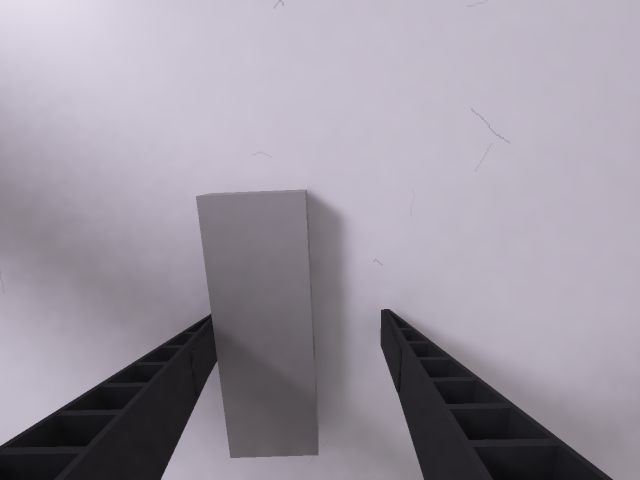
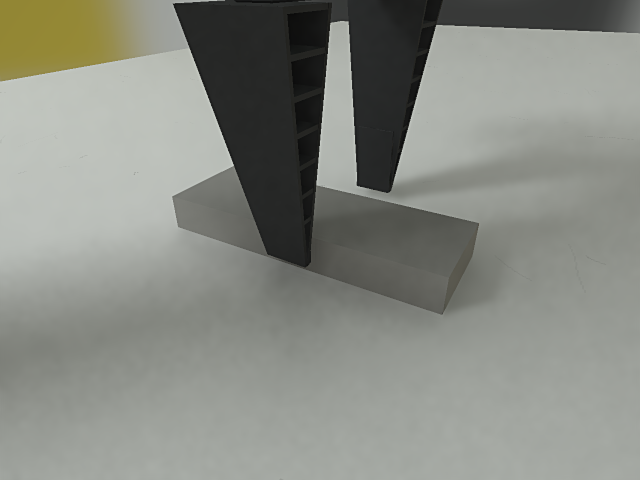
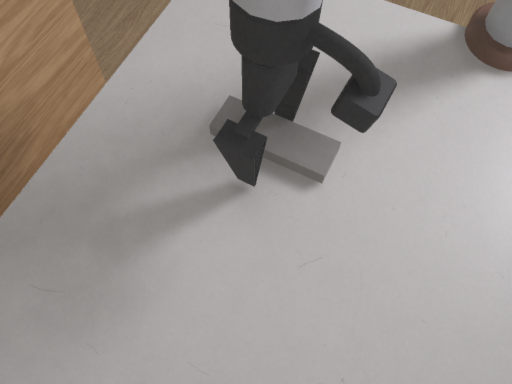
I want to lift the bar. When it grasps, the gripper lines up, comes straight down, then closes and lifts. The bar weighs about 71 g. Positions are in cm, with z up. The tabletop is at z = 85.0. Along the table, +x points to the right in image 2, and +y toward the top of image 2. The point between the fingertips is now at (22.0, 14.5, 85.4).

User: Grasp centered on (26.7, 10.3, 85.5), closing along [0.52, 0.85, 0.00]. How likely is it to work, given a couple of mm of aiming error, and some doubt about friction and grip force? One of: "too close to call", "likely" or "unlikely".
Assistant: likely
